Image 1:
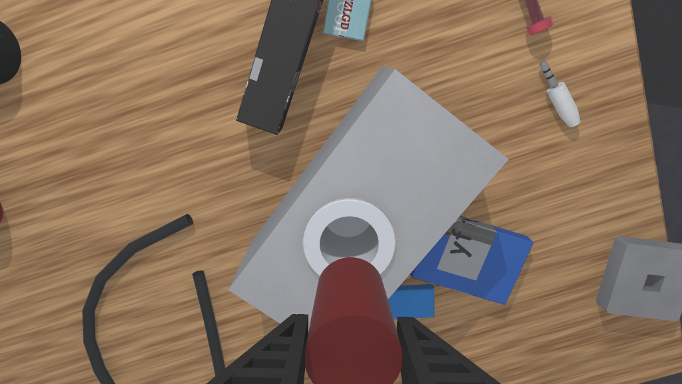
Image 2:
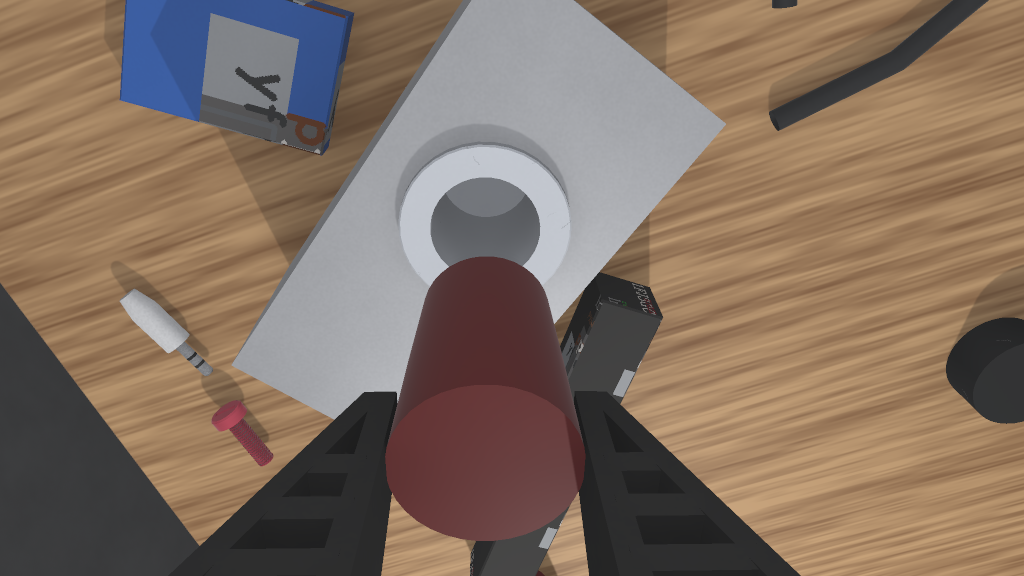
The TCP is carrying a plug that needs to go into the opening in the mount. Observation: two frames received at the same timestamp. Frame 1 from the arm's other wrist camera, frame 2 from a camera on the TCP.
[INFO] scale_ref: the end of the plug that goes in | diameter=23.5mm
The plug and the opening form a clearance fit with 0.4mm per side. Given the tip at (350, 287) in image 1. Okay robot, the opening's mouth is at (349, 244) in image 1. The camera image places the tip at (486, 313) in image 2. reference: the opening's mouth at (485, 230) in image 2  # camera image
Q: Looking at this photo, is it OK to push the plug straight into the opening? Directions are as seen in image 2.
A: Yes. It's lined up and straight, so push it straight in.
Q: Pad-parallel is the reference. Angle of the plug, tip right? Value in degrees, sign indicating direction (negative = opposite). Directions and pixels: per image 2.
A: 0
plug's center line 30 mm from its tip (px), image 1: (352, 339)
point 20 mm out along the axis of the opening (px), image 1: (350, 265)
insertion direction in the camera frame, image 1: [0.00, -0.27, 0.96]
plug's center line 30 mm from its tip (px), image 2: (486, 421)
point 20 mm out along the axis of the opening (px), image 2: (485, 269)
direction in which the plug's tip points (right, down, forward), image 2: [-0.03, -0.45, 0.89]
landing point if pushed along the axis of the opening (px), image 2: (486, 230)
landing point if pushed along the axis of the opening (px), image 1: (348, 244)
